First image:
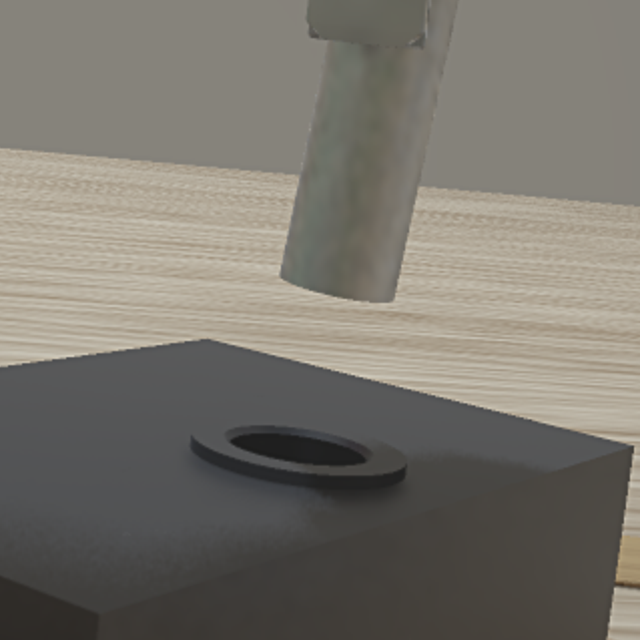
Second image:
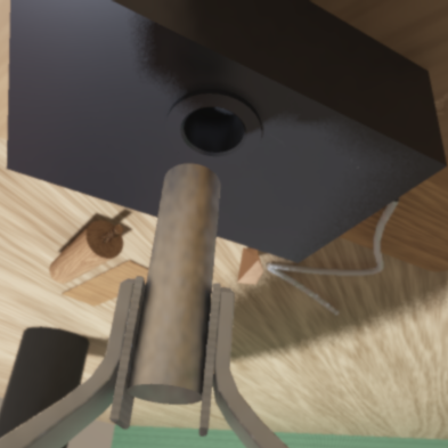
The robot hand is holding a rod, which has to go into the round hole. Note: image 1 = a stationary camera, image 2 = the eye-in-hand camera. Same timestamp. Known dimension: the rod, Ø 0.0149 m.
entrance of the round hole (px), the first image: (298, 445)
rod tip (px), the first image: (336, 287)
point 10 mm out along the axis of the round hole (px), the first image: (308, 368)
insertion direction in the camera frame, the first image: [-0.11, 0.99, 0.10]
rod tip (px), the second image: (192, 184)
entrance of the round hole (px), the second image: (213, 133)
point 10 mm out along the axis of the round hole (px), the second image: (210, 160)
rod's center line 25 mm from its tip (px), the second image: (182, 264)
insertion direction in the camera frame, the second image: [0.09, -0.90, 0.43]
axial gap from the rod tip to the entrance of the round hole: 20.2 mm
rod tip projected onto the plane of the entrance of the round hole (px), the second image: (200, 127)
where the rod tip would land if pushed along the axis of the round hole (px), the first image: (317, 441)
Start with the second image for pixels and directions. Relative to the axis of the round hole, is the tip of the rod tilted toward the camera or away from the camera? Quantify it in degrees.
5° away
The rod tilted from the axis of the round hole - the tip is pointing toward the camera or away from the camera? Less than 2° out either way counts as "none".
away
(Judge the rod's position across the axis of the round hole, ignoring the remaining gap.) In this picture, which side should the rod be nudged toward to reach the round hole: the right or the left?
It should be nudged toward the right.
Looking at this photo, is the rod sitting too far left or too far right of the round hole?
It's sitting too far left.
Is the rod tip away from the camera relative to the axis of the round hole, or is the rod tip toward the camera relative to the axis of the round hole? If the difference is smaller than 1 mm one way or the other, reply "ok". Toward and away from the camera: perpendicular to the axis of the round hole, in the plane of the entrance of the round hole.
toward
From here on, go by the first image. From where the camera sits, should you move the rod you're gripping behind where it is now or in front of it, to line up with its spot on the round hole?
In front
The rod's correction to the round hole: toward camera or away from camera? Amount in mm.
Toward camera, 3.6 mm.
